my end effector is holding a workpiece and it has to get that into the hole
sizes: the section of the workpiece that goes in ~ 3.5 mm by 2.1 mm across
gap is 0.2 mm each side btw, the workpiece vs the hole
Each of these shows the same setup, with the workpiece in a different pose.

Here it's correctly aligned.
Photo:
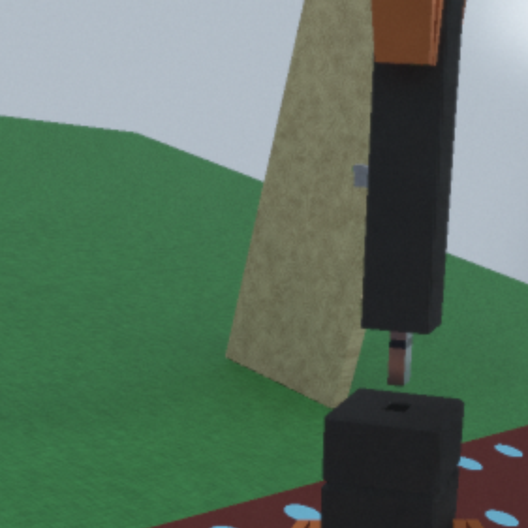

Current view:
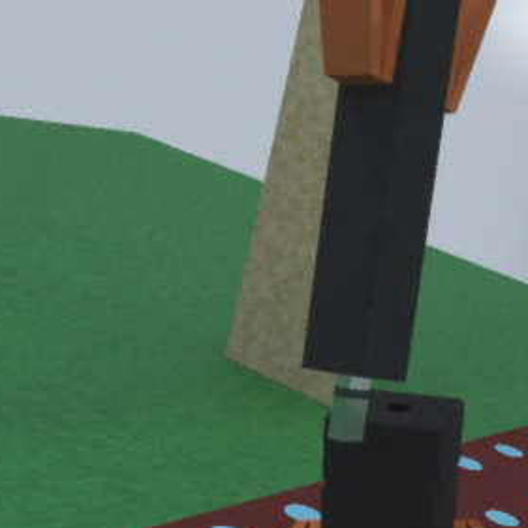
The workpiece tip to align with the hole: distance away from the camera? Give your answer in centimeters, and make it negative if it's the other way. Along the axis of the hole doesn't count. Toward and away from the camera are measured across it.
1.79

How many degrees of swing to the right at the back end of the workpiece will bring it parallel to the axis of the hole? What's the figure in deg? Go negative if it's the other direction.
-5

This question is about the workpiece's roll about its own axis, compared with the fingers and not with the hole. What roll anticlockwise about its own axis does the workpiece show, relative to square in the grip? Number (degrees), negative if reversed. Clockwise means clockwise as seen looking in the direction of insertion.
0
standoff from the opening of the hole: 0.05 cm

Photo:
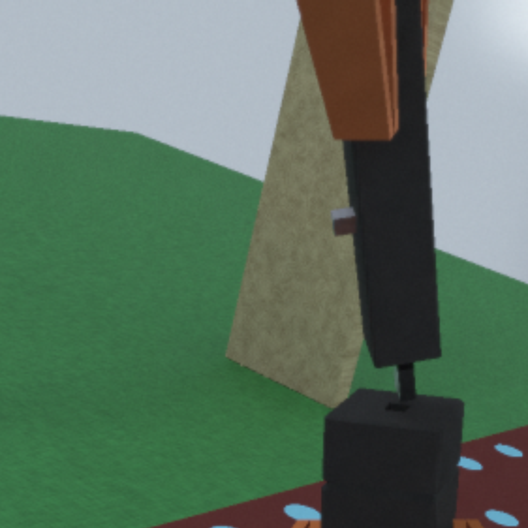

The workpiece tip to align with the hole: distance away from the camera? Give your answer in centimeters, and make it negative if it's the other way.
-0.37

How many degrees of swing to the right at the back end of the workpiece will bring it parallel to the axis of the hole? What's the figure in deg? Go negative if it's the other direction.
7
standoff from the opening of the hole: 0.09 cm

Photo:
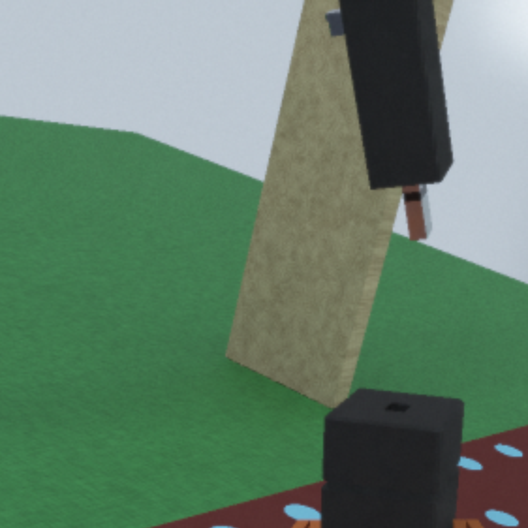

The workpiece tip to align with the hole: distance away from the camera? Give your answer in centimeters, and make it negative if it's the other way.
0.04

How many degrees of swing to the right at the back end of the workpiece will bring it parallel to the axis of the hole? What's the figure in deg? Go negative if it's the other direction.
12
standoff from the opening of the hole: 2.09 cm

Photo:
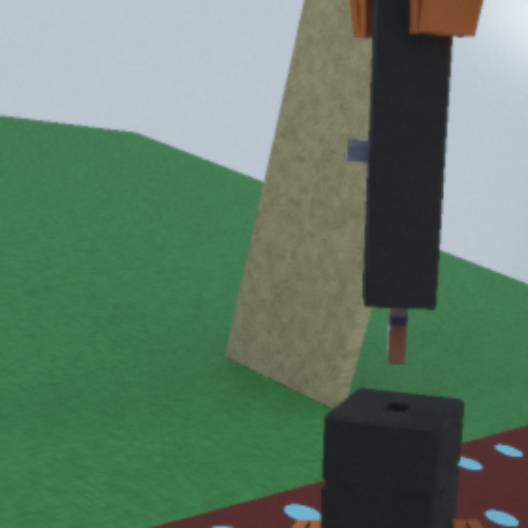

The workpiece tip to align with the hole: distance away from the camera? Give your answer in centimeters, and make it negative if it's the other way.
0.13

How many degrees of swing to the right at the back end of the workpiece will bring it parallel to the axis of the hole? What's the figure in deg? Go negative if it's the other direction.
0
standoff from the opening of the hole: 0.60 cm

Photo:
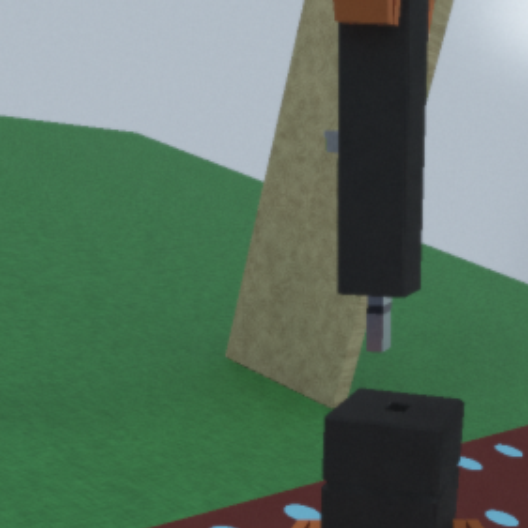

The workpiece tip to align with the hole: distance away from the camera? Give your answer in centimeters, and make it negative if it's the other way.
-0.08

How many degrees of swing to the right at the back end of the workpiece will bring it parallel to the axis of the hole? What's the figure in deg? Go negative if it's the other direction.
2
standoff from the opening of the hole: 0.69 cm

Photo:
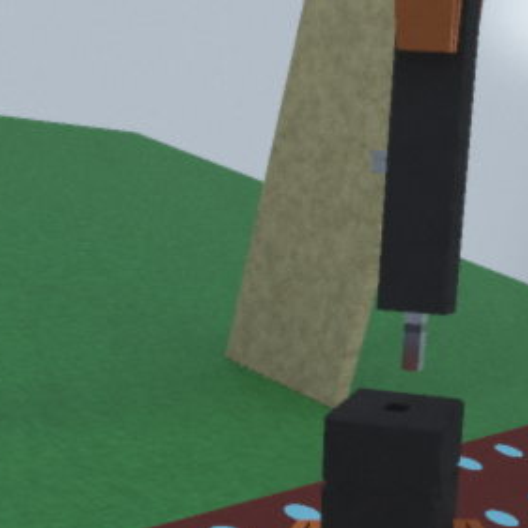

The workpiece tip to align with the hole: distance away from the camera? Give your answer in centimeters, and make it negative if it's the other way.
0.02

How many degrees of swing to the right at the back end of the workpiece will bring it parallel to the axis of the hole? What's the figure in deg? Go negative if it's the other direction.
-1
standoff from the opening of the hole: 0.48 cm
